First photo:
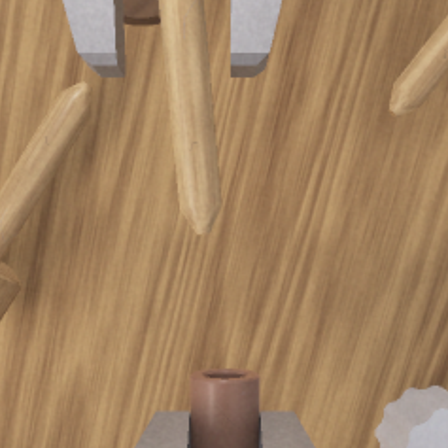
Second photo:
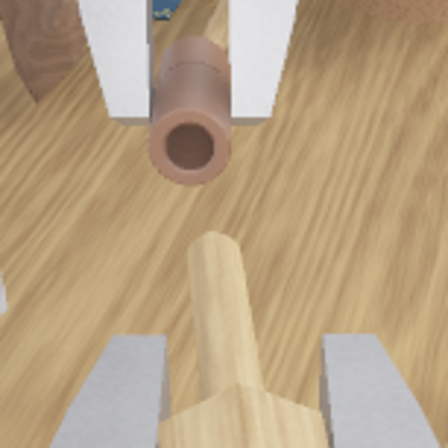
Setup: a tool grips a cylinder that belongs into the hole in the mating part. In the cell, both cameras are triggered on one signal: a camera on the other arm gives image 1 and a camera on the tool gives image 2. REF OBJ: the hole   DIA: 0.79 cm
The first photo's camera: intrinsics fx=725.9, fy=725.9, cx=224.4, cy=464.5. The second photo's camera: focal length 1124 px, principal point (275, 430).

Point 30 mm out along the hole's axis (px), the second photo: (182, 243)
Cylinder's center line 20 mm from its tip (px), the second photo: (223, 325)
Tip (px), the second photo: (210, 237)
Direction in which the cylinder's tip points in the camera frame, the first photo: [0.09, 0.97, 0.22]
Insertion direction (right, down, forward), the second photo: [-0.03, -0.63, 0.78]
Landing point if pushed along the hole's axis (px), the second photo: (214, 160)
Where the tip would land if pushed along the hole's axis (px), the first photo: (204, 372)
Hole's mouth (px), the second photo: (189, 148)
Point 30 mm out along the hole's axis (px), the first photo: (224, 204)

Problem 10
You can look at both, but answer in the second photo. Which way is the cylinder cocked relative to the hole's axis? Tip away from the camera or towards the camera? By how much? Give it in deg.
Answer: 4 degrees towards
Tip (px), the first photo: (203, 234)
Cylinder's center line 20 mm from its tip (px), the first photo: (192, 114)
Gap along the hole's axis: 25 mm

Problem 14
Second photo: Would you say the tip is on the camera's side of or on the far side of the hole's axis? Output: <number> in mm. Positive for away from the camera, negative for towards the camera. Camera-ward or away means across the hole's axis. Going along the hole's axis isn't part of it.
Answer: 2

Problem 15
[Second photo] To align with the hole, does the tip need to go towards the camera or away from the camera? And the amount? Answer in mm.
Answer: 2 mm towards

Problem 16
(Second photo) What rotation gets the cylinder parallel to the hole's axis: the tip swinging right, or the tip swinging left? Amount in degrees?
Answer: 6 degrees right

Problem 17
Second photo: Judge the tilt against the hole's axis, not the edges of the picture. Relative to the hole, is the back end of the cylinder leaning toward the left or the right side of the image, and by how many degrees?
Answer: Toward the right side, 6 degrees
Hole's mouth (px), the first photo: (224, 374)

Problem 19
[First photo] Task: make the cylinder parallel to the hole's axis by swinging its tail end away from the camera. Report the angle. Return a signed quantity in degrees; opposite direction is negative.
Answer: -5

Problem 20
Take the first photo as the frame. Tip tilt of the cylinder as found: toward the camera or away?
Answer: As found, the tip is tilted 5° toward the camera.
